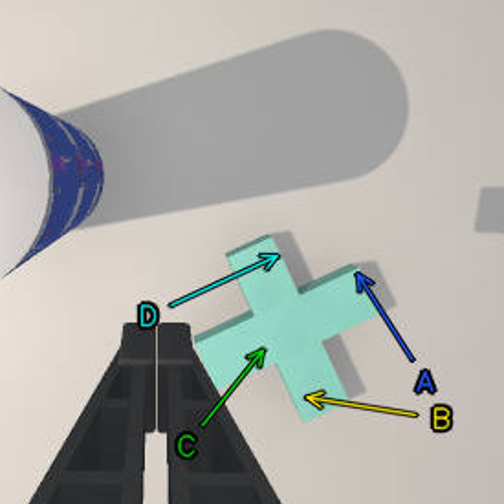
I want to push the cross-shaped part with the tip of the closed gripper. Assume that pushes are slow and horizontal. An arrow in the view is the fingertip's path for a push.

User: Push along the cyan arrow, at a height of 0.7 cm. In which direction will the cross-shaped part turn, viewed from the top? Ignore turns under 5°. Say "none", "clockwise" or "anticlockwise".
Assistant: clockwise
